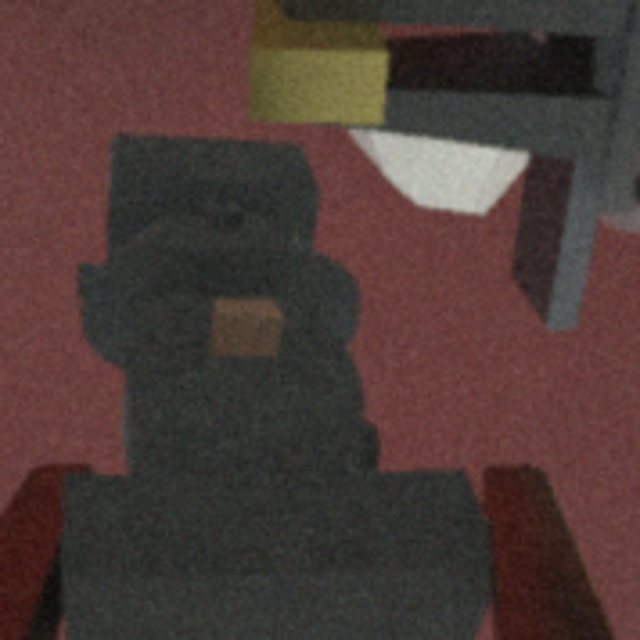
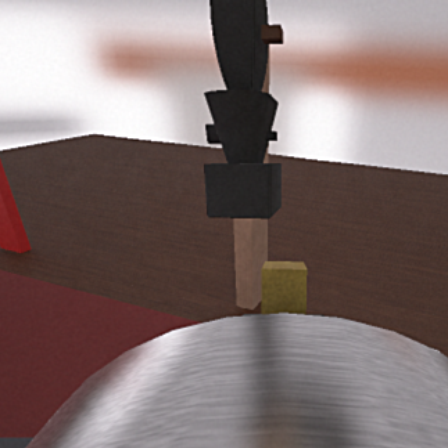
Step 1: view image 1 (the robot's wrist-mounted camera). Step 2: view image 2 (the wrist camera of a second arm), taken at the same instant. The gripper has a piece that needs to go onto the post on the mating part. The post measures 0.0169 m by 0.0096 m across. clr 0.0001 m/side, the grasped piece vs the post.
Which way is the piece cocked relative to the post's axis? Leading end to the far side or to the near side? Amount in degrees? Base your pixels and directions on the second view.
8° to the far side

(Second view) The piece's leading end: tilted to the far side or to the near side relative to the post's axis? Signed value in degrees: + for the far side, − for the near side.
+8

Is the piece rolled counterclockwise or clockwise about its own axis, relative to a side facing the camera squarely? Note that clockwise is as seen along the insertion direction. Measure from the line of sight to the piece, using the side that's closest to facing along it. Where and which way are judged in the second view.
clockwise

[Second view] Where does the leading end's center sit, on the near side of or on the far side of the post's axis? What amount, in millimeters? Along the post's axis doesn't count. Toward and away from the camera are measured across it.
13.8 mm to the far side

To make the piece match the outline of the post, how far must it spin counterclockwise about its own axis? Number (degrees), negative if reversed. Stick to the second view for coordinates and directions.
+6

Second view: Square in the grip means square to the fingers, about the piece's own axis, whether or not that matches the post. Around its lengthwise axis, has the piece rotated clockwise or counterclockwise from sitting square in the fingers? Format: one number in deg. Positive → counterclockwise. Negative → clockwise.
-11

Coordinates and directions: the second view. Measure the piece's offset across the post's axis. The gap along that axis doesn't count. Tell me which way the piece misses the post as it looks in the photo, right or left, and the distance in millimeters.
Left, 8.8 millimeters
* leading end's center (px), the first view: (203, 196)
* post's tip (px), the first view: (317, 87)
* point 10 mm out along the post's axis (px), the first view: (319, 117)
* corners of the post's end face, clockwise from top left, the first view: (249, 49), (387, 53), (382, 124), (248, 121)
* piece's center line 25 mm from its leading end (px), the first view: (222, 313)
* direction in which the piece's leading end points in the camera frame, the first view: [-0.23, -0.50, 0.84]
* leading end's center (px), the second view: (247, 212)
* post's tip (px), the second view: (284, 265)
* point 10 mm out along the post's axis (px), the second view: (284, 220)
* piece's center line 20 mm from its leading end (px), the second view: (245, 124)
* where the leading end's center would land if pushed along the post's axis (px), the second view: (248, 259)
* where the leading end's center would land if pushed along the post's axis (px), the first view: (210, 153)
